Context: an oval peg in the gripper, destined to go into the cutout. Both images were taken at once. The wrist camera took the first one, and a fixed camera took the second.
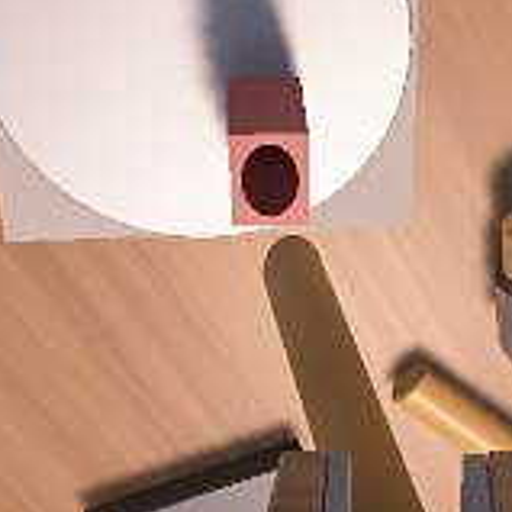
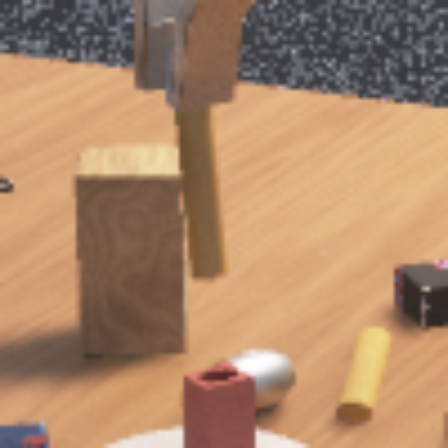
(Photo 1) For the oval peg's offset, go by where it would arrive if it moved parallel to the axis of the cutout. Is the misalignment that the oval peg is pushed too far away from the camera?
No
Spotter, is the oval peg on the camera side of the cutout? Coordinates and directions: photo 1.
Yes
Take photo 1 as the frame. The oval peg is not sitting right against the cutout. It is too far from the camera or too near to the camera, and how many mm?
Too near to the camera, by 1 mm.
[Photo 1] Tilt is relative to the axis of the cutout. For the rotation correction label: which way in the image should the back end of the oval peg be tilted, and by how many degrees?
Left, 7°
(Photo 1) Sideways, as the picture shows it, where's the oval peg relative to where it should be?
Too far right
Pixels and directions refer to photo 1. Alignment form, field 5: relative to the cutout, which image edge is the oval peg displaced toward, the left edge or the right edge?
Right edge
